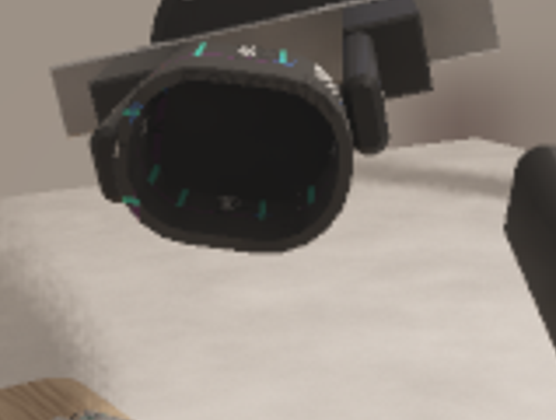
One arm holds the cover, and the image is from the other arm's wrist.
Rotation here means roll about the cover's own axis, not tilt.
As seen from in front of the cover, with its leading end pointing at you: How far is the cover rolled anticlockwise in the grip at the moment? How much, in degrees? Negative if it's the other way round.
-19

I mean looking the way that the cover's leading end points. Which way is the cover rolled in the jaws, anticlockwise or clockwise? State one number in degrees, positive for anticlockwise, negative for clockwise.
19
